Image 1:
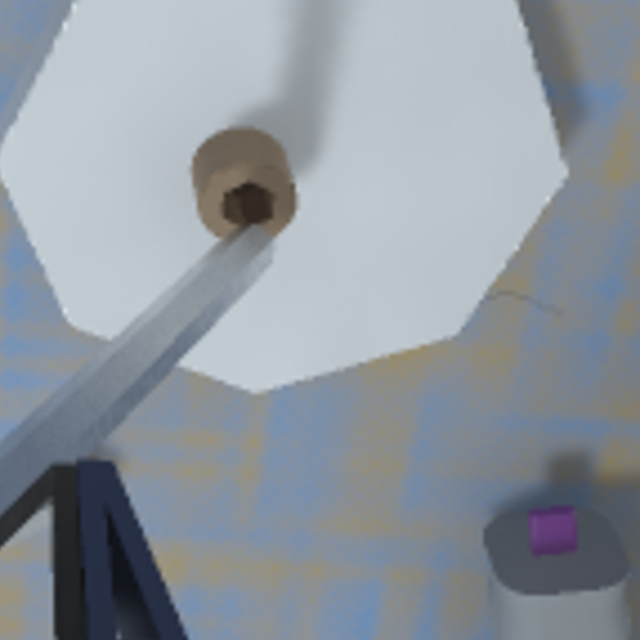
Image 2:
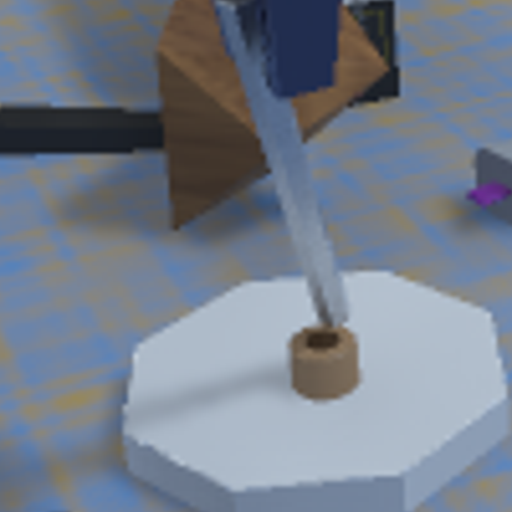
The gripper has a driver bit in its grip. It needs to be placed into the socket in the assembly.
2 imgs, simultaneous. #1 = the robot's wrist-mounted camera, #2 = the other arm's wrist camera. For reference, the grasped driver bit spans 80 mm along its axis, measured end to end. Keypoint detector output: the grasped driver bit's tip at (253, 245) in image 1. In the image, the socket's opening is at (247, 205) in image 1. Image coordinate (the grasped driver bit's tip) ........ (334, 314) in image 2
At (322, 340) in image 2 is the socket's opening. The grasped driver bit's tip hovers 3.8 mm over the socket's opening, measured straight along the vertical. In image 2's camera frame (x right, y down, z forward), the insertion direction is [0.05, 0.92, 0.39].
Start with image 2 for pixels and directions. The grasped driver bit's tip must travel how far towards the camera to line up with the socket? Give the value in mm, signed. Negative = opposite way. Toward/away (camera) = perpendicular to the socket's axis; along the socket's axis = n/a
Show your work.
Image 2: tip at (334, 314), socket at (322, 340)
Image 1: tip at (253, 245), socket at (247, 205)
Let g be the gap along the axis, d the offset away from image 2's camera, and s the offset to the right in image 2
s ≈ 2.4 mm
In image 2 it looks 3.9 mm out along the axis: 0.85 g + 0.53 d = 3.9
In image 1 it looks -0.4 mm across the axis (right is positive): 0.81 d - 0.59 s = -0.4
Solving: g = 3.8 mm, d = 1.3 mm
Final answer: 1.3
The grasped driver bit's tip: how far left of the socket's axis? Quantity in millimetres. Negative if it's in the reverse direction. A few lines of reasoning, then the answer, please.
Tip at (334, 314), socket at (322, 340)
Gap along the axis ≈ 3.8 mm
Pushed straight in, it lands at (336, 334)
Its miss has a component of 15.1 px right
Scale that way ≈ 6.35 px/mm
Offset = 15.1 / 6.35 = 2.4 mm
Final answer: -2.4
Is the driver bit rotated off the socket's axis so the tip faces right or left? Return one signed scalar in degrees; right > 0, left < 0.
6
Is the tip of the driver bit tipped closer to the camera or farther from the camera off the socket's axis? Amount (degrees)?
Farther, 29°
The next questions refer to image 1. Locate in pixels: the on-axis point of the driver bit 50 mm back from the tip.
(85, 410)
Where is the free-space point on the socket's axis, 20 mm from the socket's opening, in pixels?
(274, 317)
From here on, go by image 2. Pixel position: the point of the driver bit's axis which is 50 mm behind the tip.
(279, 131)
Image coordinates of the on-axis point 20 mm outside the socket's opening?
(311, 228)
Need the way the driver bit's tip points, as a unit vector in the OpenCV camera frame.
[0.09, 0.61, 0.79]
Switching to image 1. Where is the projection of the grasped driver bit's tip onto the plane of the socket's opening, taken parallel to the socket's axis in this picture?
(248, 225)
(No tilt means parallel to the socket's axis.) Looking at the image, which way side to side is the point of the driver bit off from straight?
Right
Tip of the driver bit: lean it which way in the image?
Left
